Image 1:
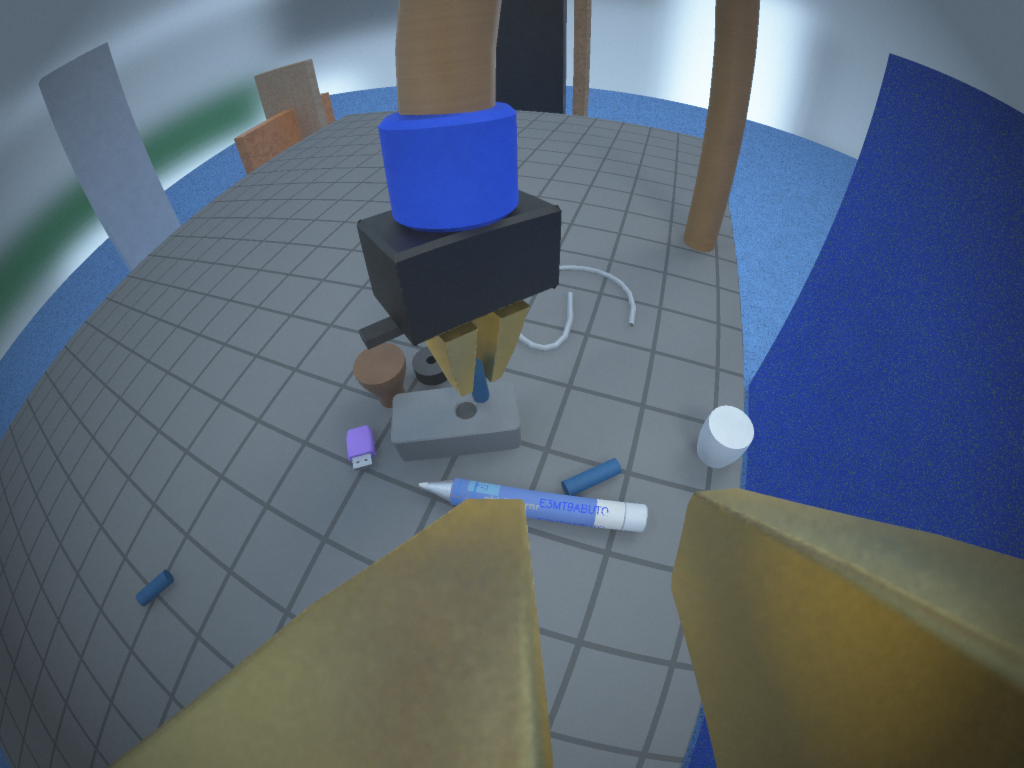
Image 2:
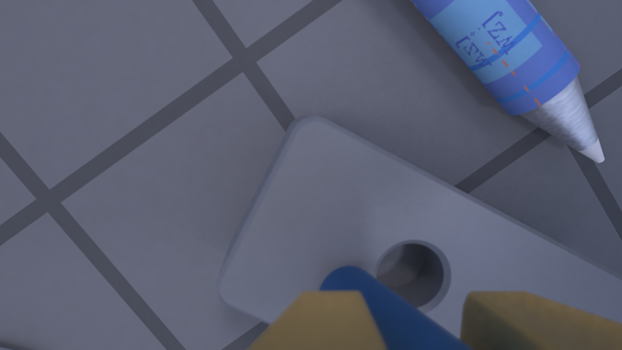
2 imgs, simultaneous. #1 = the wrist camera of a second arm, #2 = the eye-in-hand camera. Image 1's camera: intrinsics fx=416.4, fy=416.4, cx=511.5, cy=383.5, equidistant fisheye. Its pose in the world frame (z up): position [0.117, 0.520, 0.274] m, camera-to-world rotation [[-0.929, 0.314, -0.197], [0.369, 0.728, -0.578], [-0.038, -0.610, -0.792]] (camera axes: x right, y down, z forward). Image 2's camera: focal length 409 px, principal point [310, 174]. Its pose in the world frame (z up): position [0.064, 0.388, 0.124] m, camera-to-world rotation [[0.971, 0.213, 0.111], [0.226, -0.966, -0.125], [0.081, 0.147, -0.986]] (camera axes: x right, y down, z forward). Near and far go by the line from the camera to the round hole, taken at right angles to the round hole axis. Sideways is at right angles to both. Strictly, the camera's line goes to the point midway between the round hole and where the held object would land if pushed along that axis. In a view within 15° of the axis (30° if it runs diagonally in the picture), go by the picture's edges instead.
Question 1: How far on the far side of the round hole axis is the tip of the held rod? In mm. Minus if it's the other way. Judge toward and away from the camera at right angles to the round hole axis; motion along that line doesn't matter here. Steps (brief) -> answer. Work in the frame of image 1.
Image 1: tip at [481, 395], round hole at [466, 409]
Image 2: tip at [348, 296], round hole at [412, 278]
Let g be the gap along the axis, d the offset away from image 1's camera, and s the offset to the right in image 1
s ≈ 11.6 mm
In image 1 it looks 6.8 mm out along the axis: 0.57 g + 0.82 d - 0.03 s = 6.8
In image 2 it looks -11.2 mm across the axis (right is positive): -0.88 d - 0.47 s = -11.2
Solving: g = 3.1 mm, d = 6.5 mm
Answer: 6.5
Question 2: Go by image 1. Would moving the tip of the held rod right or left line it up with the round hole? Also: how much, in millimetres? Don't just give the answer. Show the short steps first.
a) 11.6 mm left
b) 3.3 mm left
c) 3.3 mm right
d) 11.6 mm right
Tip at [481, 395], round hole at [466, 409]
Gap along the axis ≈ 3.2 mm
Pushed straight in, it lands at [481, 398]
Its miss has a component of 17.4 px right
Scale that way ≈ 1.5 px/mm
Offset = 17.4 / 1.5 = 11.6 mm
Answer: a
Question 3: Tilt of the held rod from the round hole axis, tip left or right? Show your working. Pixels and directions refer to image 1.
Tip at [481, 395]
30 mm back along its center line: [475, 373]
If it were straight, that would be at [476, 366]
The difference has a component of 2.6 px left
At about 1.66 px/mm, that's 2.6 / 1.66 = 1.6 mm
Its tail end leans asin(1.6 / 30) = 3° that way, so its tip points right
Answer: Right
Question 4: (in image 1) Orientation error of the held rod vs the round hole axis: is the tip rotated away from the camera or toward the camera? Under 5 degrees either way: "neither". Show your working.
If it were straight, the held rod would be seen about 37° from end-on
It's seen about 27° from end-on
Its tail end leans 37 - 27 = 10° toward the camera, so its tip points away from the camera
Answer: Away
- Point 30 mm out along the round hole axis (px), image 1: [459, 381]
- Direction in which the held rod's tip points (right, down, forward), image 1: [0.05, 0.46, 0.89]
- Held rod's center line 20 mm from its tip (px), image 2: [389, 339]
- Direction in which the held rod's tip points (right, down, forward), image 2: [-0.19, -0.01, 0.98]
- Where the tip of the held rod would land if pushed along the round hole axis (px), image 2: [345, 288]
